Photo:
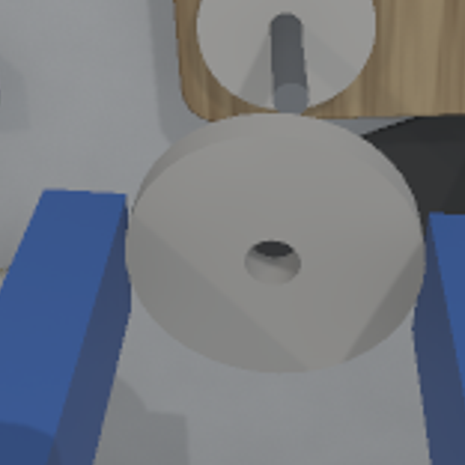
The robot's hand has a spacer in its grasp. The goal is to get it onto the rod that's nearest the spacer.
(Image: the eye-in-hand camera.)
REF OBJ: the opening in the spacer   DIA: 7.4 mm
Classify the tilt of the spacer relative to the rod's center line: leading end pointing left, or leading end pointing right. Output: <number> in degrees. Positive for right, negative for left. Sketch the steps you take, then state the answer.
Leading end at (274, 235)
10 mm back along its center line: (271, 283)
If it were straight, that would be at (275, 278)
The difference has a component of 3.8 px left
At about 7.82 px/mm, that's 3.8 / 7.82 = 0.5 mm
Its tail end leans asin(0.5 / 10) = 3° that way, so its leading end points right
Answer: 3
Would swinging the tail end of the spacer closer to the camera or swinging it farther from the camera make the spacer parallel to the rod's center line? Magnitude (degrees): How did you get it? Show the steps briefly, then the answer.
If it were straight, the spacer would be seen about 32° from end-on
It's seen about 37° from end-on
Its tail end leans 37 - 32 = 5° farther from the camera, so its leading end points closer to the camera
Answer: 5° closer
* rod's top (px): (291, 99)
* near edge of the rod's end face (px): (290, 82)
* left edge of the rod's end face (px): (272, 100)
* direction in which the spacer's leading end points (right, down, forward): [0.10, -0.47, 0.88]
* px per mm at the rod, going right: 5.5
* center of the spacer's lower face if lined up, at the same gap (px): (300, 235)
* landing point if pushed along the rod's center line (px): (270, 100)
